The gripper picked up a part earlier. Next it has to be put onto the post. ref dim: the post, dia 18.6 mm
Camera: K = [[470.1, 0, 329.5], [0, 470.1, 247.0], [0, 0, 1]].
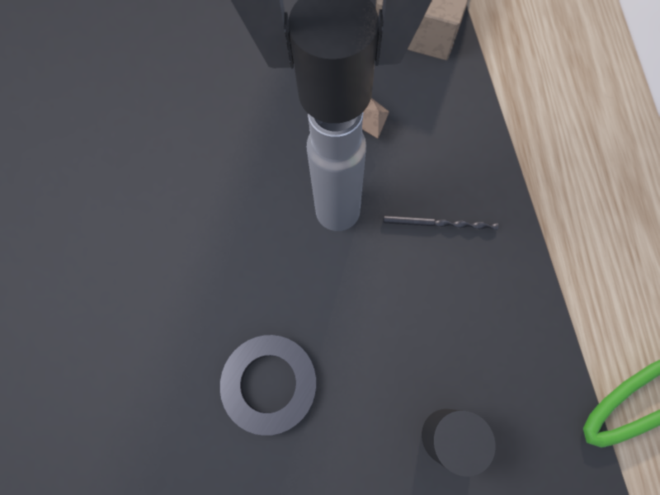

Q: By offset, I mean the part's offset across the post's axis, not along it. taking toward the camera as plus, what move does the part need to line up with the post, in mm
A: +0.9 mm
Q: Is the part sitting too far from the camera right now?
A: Yes
